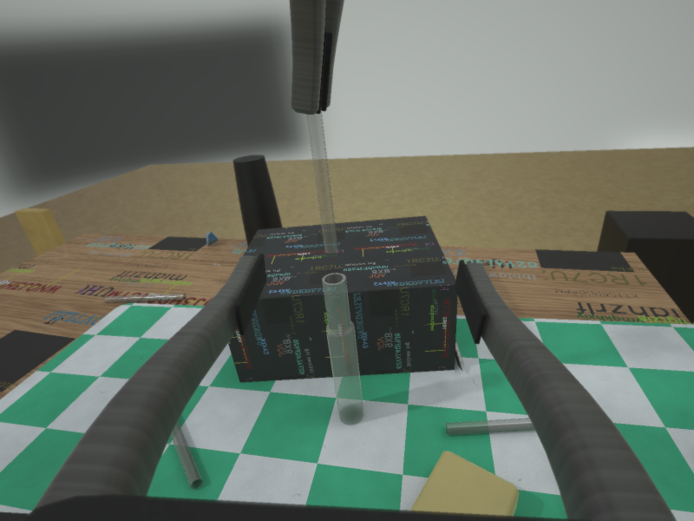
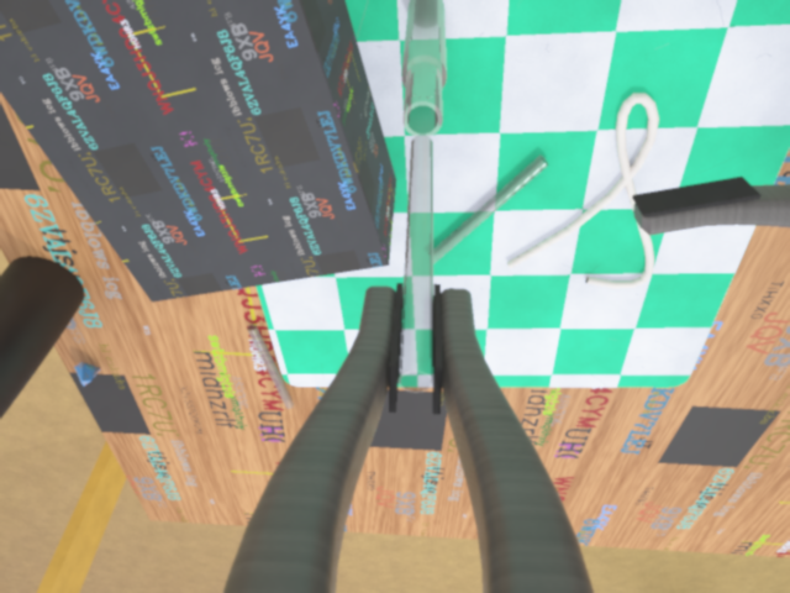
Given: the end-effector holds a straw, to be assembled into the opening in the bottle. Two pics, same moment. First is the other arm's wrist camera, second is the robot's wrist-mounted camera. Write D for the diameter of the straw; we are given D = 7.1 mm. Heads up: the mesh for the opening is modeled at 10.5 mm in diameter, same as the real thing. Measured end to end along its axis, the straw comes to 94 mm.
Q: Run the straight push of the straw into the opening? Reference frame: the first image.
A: Yes. It's lined up and straight, so push it straight in.
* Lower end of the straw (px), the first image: (331, 250)
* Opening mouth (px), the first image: (333, 278)
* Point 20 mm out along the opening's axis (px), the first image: (329, 246)
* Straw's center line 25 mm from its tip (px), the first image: (325, 206)
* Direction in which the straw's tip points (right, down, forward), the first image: [0.10, 0.88, 0.46]
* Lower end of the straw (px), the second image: (422, 144)
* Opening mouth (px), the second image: (422, 119)
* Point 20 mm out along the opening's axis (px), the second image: (421, 150)
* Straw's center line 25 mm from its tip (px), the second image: (420, 189)
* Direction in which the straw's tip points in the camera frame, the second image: [0.04, -0.68, 0.73]
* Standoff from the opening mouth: 17.5 mm
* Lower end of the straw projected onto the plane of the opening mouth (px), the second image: (422, 118)
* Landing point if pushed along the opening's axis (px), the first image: (335, 278)
